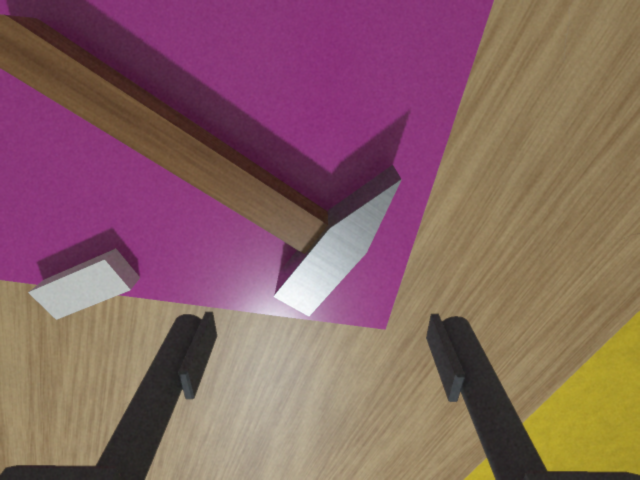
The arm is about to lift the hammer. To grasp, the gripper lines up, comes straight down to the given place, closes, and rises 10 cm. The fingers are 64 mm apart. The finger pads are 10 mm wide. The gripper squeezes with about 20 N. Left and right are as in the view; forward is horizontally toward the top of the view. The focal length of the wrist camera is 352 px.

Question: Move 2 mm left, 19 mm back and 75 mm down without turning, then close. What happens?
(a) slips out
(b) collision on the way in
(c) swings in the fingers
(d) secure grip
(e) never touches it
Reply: e

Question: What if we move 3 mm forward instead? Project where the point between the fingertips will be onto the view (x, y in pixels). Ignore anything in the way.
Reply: (321, 316)

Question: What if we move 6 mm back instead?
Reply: (320, 338)
